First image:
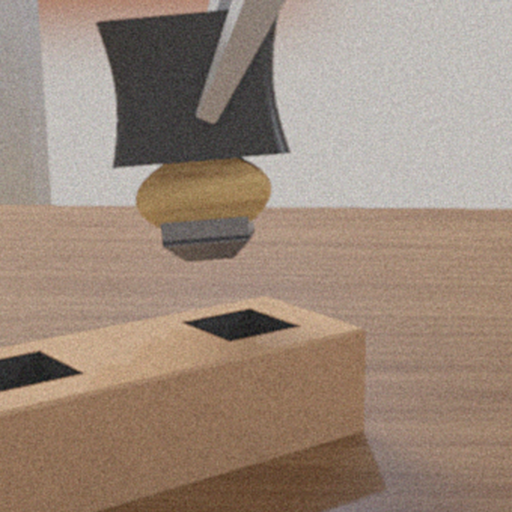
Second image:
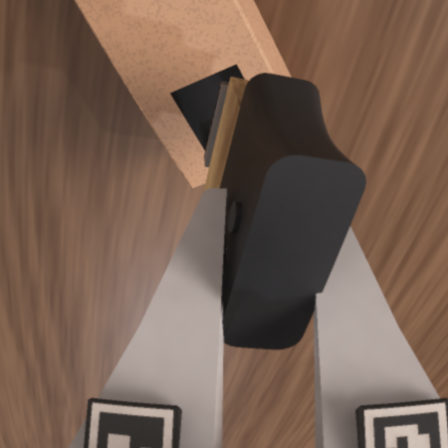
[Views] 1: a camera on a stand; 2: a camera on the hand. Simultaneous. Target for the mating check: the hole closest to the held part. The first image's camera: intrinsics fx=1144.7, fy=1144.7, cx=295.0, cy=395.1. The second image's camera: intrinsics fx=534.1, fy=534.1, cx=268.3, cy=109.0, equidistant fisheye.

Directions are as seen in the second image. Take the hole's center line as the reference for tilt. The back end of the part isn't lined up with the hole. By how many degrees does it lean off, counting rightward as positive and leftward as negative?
+7°
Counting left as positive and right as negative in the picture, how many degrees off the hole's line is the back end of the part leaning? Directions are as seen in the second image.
-7°
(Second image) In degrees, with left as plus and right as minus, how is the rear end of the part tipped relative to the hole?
-7°
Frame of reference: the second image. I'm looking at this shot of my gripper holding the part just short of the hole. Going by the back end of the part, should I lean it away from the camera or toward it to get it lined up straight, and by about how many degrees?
Away from the camera, 4°
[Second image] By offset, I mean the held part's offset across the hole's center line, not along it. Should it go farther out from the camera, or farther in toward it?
Farther out from the camera, 7 mm.
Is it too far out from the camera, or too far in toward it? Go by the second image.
Too far in toward the camera, 7 mm.
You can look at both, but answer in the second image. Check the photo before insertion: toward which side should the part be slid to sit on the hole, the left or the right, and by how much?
The left, 10 mm
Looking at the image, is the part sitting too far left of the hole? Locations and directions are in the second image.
No
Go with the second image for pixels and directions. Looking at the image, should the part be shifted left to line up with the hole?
Yes
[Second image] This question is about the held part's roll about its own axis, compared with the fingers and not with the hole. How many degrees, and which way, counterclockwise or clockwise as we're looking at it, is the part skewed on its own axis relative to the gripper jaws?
15 degrees clockwise
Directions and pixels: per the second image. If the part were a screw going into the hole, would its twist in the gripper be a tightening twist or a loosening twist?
It would be a tightening twist of 15 degrees.
